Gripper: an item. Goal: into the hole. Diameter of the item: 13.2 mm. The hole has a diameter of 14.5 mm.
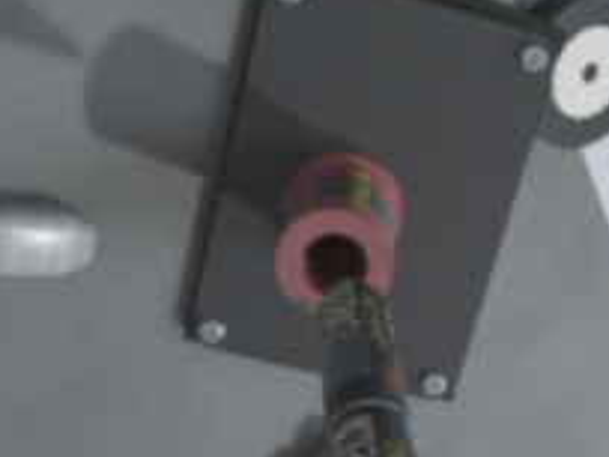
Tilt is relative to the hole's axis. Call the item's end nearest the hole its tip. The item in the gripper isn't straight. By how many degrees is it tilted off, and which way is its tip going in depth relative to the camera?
2°, tip away from the camera

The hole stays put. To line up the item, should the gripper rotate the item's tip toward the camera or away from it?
Rotate the tip 2° toward the camera.

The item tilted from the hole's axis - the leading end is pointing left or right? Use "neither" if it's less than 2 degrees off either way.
Left

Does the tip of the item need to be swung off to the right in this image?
Yes.

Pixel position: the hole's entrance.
x=334, y=265

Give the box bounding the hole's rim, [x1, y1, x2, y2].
[300, 233, 368, 297]

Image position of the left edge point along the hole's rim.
x=300, y=261

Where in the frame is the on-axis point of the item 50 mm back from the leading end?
x=361, y=375

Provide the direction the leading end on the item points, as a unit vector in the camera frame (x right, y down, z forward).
[-0.13, -0.33, 0.93]

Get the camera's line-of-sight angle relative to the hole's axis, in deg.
20 degrees

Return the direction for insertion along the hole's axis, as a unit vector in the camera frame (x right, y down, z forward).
[-0.05, -0.36, 0.93]

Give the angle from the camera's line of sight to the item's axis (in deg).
19 degrees

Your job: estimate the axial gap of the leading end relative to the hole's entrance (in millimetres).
8 mm

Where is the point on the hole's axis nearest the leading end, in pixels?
x=332, y=279

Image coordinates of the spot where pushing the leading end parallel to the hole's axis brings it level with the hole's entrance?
x=349, y=265
